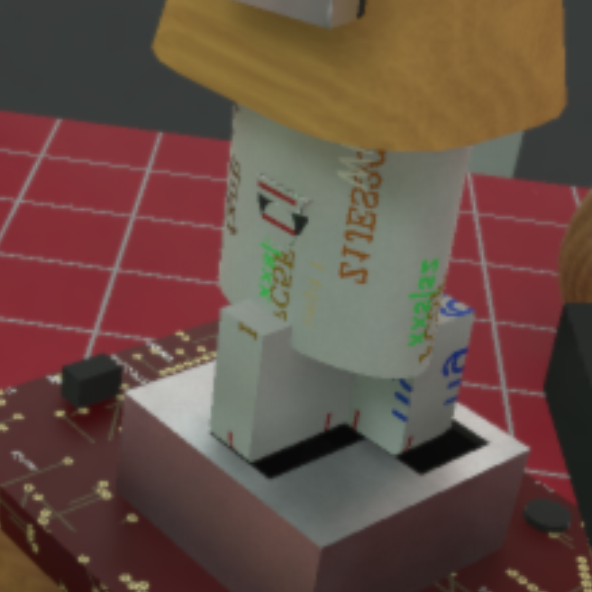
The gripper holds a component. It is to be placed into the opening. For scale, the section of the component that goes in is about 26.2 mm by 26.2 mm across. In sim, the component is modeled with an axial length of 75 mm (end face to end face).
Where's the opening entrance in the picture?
[326, 420]

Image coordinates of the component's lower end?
[305, 417]

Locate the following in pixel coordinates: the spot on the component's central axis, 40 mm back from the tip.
[346, 125]

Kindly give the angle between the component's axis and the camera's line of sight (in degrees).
56.9°

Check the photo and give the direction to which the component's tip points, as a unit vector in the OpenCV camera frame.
[-0.07, 0.85, 0.53]

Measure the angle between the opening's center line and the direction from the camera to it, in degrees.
56.9°

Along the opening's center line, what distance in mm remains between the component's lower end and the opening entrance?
0.4 mm

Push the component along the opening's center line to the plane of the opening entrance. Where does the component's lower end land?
[304, 420]

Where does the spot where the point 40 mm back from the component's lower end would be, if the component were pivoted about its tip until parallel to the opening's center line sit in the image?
[355, 126]

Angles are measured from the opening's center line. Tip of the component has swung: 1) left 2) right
2

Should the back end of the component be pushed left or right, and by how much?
Right, 1.5°

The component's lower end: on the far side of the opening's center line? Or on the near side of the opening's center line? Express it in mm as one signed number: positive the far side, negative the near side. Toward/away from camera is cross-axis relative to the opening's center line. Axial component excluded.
-1.0

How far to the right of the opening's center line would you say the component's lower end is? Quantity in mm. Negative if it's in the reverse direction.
-2.7

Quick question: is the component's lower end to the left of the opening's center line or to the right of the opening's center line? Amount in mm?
left, 2.7 mm
